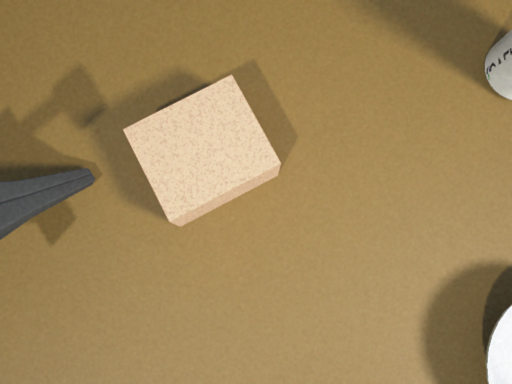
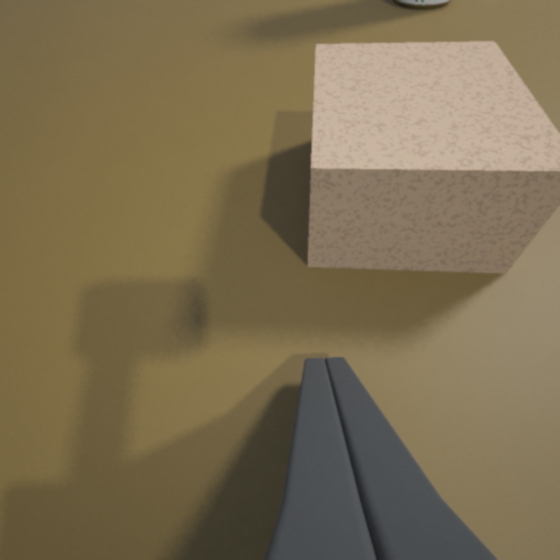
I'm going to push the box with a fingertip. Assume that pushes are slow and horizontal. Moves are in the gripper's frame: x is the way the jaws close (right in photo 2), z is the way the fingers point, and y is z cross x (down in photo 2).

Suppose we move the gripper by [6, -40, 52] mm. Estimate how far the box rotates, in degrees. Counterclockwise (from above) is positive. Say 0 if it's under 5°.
-15
